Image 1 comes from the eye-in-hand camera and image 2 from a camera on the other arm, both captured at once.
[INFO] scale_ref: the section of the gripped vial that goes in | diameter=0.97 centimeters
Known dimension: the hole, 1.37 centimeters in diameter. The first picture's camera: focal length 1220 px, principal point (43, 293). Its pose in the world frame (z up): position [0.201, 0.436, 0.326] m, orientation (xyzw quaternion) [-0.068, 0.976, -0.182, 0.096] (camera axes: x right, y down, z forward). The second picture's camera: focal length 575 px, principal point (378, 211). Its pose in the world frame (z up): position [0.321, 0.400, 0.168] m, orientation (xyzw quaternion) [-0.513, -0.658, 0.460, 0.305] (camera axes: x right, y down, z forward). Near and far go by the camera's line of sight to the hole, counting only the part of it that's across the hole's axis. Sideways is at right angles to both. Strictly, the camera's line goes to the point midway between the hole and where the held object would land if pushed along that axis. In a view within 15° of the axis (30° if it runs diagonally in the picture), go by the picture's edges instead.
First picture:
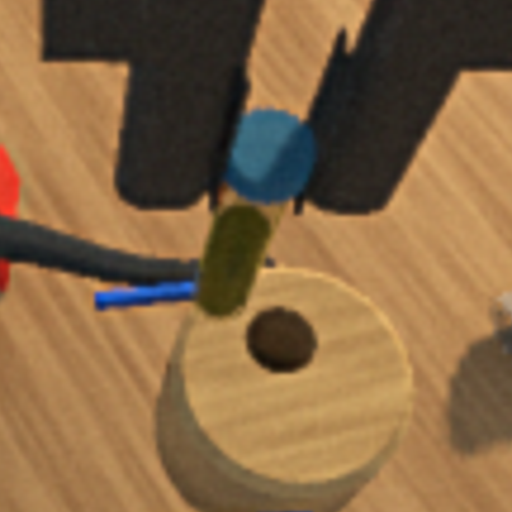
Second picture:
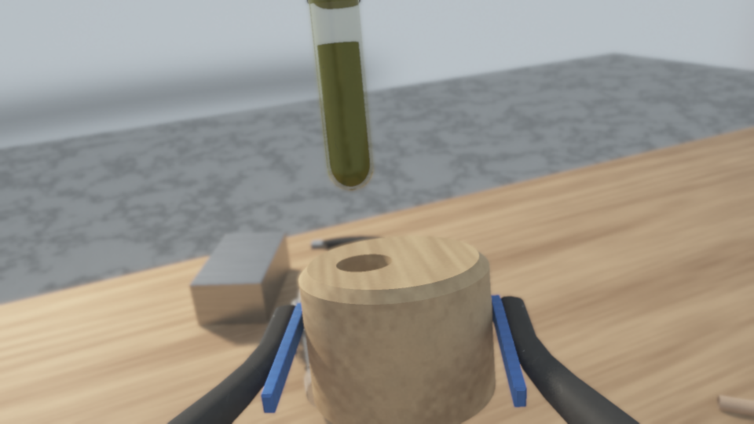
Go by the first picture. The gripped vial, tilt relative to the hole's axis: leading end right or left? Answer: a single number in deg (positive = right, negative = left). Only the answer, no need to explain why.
-0.1
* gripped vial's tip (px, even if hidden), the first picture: (215, 305)
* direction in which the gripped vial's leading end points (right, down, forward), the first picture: [-0.01, 0.41, 0.91]
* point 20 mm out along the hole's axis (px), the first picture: (302, 296)
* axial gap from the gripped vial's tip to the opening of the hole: 20.8 mm

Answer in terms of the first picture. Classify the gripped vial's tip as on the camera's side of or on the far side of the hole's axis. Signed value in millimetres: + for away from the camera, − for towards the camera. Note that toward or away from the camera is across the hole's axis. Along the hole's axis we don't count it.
-8.5
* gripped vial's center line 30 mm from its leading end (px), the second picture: (337, 39)
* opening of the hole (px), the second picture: (364, 262)
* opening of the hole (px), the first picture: (280, 340)
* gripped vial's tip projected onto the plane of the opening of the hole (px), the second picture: (362, 284)
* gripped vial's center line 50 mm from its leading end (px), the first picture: (268, 156)
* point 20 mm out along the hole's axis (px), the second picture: (355, 181)
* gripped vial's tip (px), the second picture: (352, 189)

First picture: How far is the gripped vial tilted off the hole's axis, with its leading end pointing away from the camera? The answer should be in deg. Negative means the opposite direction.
0.2
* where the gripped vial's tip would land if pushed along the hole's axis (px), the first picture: (199, 350)
